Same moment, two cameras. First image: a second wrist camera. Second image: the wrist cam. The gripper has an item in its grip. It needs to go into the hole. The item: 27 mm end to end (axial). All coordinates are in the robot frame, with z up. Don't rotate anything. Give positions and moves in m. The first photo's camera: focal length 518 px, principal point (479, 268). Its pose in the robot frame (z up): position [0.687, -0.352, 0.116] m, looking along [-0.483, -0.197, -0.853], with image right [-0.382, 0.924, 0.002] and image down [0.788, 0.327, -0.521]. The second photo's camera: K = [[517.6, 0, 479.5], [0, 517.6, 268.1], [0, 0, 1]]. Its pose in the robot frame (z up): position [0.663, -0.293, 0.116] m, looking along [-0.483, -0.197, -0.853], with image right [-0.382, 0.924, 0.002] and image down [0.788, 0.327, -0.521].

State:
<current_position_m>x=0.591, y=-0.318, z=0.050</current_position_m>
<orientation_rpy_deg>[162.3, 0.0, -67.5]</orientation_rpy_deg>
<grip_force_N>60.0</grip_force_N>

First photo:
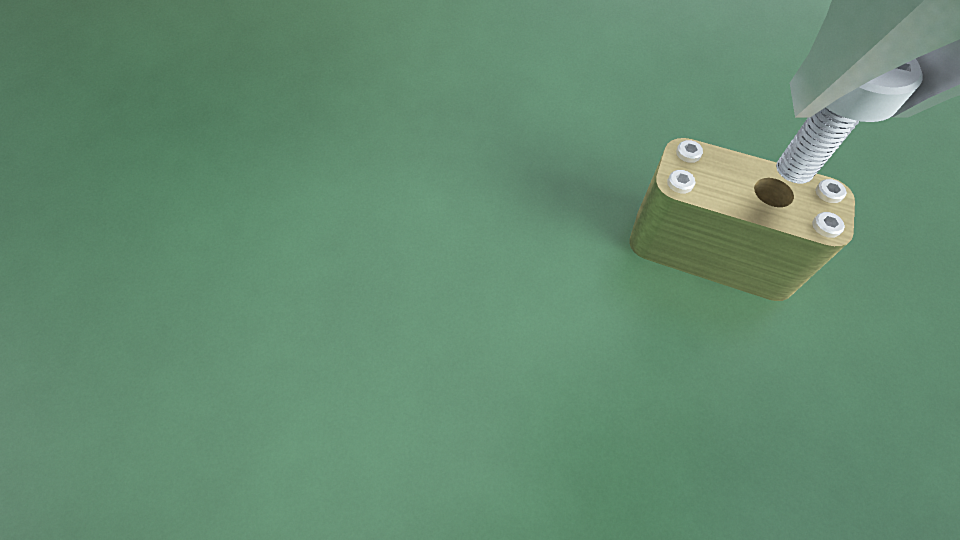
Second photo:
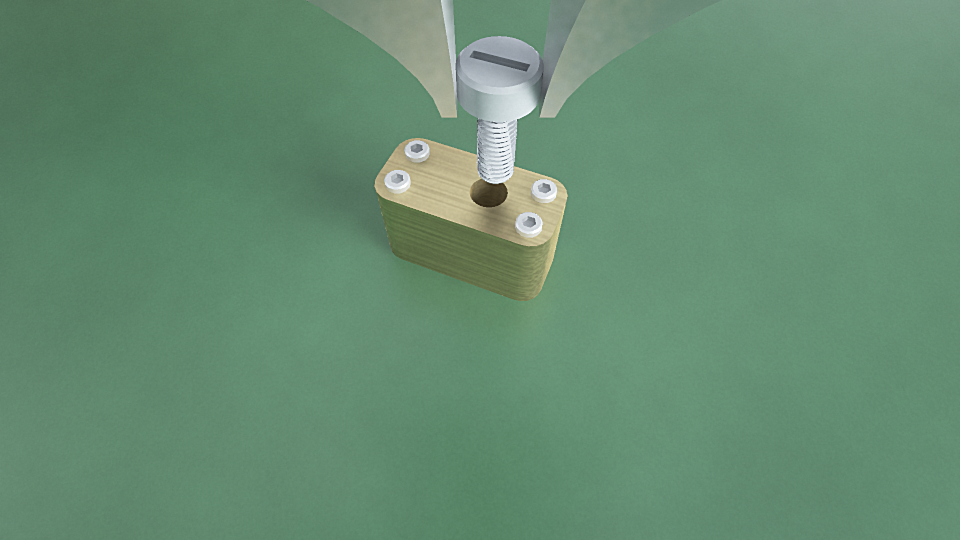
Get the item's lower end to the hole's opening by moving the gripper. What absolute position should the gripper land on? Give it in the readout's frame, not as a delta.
x=0.592, y=-0.319, z=0.043
